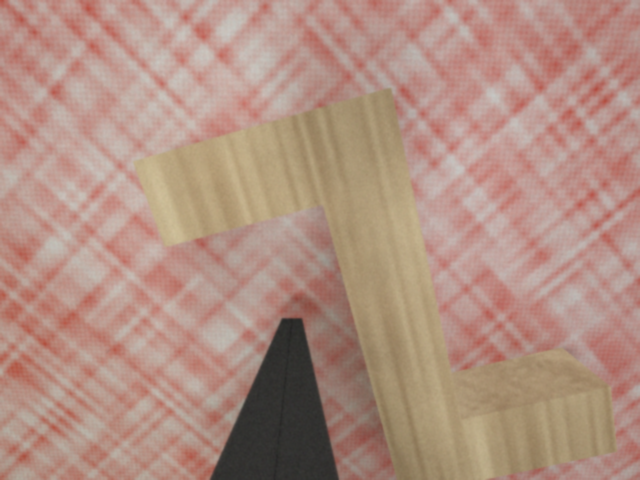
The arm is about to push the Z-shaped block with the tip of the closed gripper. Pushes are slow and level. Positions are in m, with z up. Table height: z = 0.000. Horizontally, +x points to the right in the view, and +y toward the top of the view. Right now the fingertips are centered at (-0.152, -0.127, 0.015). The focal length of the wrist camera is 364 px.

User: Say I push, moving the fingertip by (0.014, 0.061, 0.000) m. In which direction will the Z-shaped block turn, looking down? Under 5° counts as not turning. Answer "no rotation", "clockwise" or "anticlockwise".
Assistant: clockwise

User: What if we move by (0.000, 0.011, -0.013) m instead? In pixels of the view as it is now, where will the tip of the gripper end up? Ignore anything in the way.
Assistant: (295, 287)

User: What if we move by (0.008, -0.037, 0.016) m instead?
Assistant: (315, 452)

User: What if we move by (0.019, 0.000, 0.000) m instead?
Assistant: (346, 330)
